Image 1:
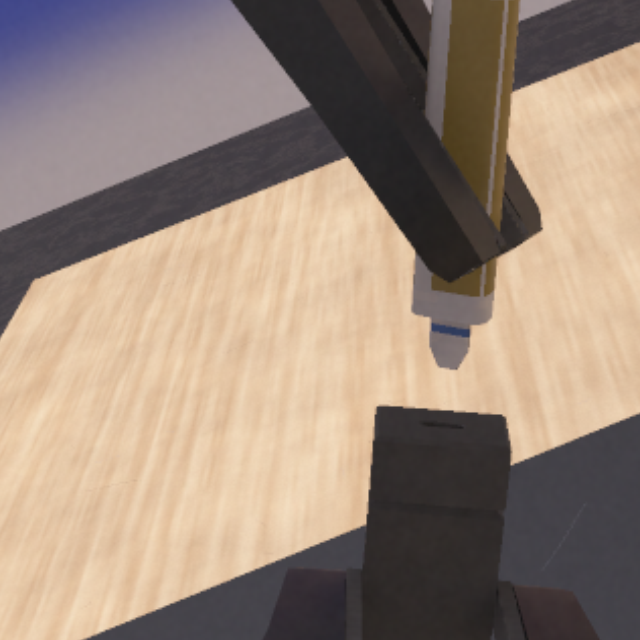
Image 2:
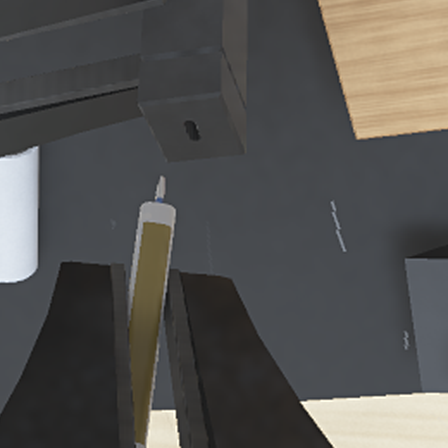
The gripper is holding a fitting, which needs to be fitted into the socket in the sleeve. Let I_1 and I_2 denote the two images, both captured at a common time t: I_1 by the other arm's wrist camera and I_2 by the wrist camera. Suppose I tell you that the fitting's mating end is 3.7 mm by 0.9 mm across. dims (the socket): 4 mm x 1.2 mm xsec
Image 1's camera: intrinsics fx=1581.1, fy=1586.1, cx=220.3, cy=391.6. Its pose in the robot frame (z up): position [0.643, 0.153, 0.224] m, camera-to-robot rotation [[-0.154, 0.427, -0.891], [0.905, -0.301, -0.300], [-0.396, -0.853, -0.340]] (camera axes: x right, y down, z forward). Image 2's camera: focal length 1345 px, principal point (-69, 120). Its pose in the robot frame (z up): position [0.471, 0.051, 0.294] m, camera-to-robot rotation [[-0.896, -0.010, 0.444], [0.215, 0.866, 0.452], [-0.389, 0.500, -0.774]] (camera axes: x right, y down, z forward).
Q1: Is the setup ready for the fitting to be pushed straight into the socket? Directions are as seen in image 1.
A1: Not yet. Swing the fitting's back end 3.8° away from the camera, pivoting on its leading end. Turn it 20.5° counterclockwise, as seen from its back end. Move the fitting 3 mm away from the camera. Then guide it straight in.
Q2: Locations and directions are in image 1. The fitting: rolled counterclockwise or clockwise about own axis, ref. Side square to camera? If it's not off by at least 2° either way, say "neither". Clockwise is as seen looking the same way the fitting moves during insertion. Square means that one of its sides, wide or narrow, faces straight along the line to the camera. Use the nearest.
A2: clockwise
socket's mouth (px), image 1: (441, 424)
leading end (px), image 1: (447, 367)
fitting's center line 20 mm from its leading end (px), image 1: (464, 144)
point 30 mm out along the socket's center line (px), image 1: (473, 93)
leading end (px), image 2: (161, 181)
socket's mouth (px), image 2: (192, 131)
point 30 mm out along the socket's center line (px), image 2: (183, 374)
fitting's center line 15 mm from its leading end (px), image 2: (145, 299)
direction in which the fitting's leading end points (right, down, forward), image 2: [0.21, -0.81, 0.55]
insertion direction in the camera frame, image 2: [0.14, -0.82, 0.56]
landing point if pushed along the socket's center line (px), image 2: (164, 133)
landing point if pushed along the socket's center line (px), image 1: (440, 436)
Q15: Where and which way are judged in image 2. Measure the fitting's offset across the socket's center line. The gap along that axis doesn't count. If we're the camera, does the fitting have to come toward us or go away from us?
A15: toward us
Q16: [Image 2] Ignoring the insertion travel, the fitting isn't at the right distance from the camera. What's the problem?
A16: It's too far from the camera.
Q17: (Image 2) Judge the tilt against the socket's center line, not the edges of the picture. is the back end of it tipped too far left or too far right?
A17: left
